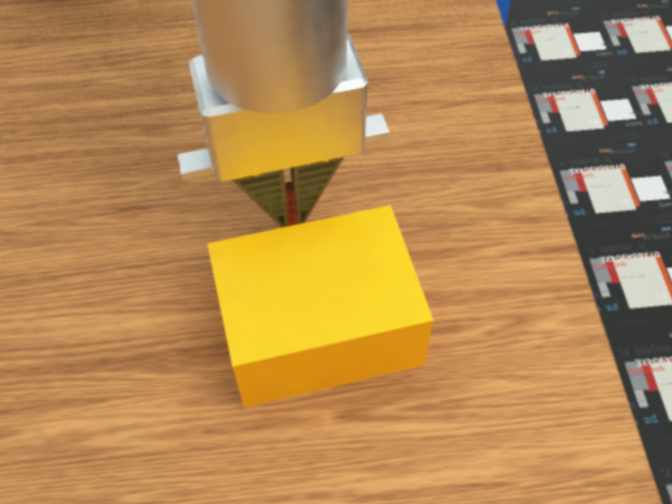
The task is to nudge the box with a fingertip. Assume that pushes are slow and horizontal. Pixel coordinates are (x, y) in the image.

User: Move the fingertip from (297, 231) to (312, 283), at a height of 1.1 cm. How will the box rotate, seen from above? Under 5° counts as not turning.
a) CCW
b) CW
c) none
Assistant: c

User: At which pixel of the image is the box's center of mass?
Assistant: (318, 305)

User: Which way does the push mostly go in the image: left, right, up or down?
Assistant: down
